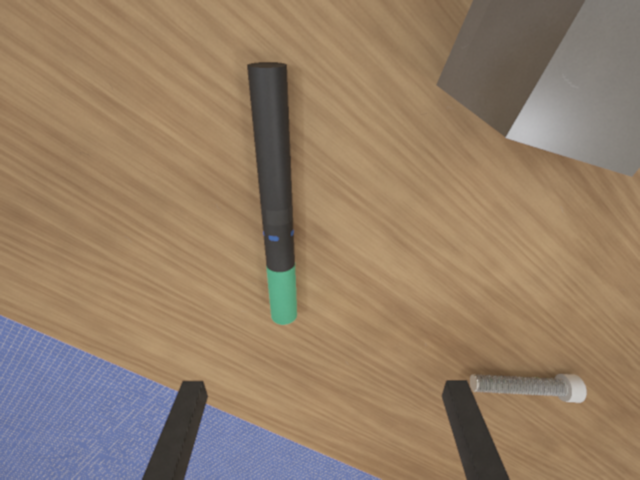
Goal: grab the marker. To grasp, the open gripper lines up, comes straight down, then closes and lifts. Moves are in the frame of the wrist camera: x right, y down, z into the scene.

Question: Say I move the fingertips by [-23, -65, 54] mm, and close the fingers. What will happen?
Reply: It's held firmly, and lifts cleanly.

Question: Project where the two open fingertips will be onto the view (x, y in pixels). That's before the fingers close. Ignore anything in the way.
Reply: [194, 222] and [363, 221]

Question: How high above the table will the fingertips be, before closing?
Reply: 6 mm

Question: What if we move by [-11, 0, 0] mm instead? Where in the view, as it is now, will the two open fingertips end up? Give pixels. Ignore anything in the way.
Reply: [175, 389] and [413, 388]

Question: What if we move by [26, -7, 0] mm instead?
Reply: [276, 370] and [514, 370]

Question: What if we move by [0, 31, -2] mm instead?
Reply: [204, 474] and [445, 475]

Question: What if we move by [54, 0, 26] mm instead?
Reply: [345, 364] and [545, 364]

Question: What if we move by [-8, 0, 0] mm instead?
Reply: [183, 389] and [420, 388]

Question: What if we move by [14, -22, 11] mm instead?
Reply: [249, 321] and [468, 321]

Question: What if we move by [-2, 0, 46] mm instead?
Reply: [230, 351] and [407, 350]
